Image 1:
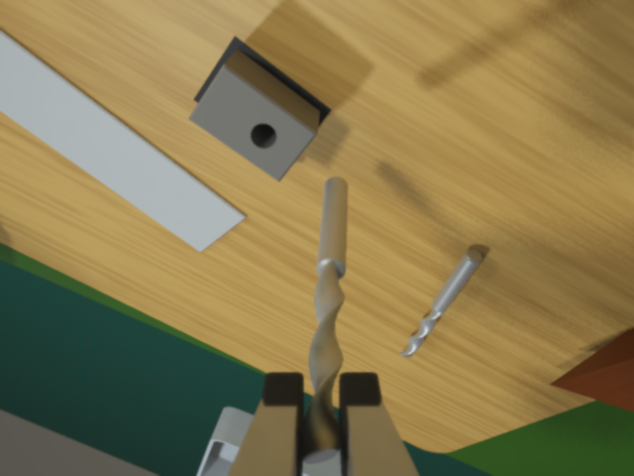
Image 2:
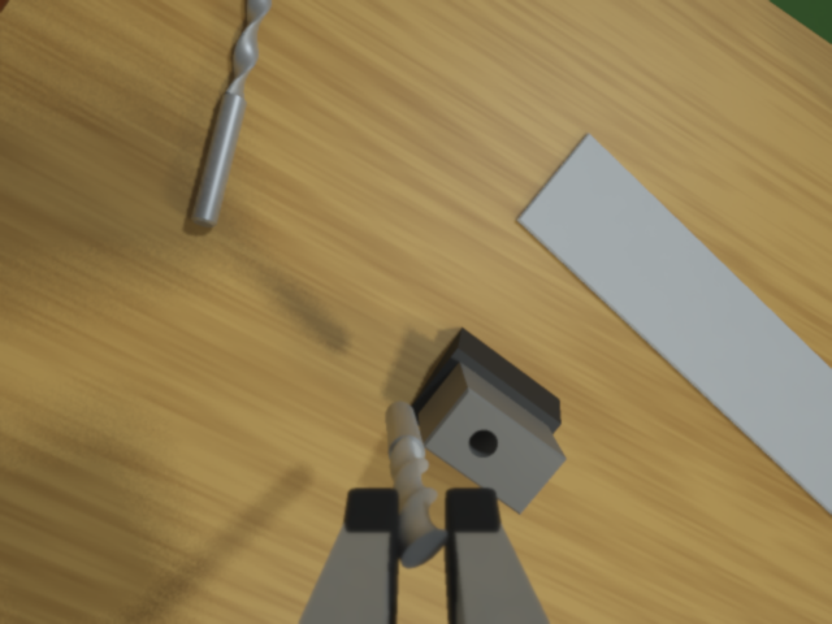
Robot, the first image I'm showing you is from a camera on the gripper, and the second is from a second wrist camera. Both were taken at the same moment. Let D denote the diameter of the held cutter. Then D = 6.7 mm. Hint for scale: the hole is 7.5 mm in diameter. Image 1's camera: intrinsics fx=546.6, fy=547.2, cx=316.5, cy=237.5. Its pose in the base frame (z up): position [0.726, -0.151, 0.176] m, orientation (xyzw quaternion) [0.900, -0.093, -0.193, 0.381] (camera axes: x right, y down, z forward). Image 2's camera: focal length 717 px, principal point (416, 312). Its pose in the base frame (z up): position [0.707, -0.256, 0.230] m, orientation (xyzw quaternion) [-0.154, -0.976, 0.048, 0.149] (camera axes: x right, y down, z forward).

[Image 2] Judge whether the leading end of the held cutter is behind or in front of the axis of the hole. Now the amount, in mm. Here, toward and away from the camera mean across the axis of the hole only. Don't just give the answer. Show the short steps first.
Image 2: leading end at (399, 414), hole at (483, 443)
Image 1: leading end at (336, 185), hole at (263, 136)
Let g be the gap along the axis, d the offset away from image 2's camera, and s the offset to the right in image 2
s ≈ -18.7 mm
In image 2 it looks -12.0 mm out along the axis: 0.39 g + 0.91 d + 0.12 s = -12.0
In image 1 it looks 5.4 mm out along the axis: 0.33 g - 0.8 d + 0.5 s = 5.4
Solving: g = 9.2 mm, d = -14.7 mm
Final answer: In front, 14.7 mm
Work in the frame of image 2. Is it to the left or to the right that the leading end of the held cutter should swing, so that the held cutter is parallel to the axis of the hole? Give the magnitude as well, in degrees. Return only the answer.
Right, 3 degrees
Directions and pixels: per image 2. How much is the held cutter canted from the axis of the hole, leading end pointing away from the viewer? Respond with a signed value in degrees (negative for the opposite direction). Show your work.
If it were straight, the held cutter would be seen about 20° from end-on
It's seen about 11° from end-on
Its tail end leans 20 - 11 = 9° toward the viewer, so its leading end points away from the viewer
Final answer: 9
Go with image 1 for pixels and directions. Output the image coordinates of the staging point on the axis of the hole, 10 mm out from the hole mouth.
(259, 147)
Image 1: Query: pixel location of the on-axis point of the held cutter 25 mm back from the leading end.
(333, 239)
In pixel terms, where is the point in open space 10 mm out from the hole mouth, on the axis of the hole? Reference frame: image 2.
(488, 459)
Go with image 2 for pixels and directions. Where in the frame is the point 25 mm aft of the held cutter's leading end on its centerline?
(404, 439)
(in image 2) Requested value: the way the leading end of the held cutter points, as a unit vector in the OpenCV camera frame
[-0.06, -0.05, 1.00]
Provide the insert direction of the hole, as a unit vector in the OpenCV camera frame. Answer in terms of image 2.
[-0.03, -0.20, 0.98]
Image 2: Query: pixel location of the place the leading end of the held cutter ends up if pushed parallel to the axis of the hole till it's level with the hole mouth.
(399, 402)
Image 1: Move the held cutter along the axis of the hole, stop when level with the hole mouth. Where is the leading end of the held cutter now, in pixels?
(336, 173)
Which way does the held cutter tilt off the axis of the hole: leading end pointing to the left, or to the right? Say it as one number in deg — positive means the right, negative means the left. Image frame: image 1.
0
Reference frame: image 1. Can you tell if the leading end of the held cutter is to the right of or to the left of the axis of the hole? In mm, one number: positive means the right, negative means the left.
22.6
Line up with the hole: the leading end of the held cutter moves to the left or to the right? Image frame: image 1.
Left
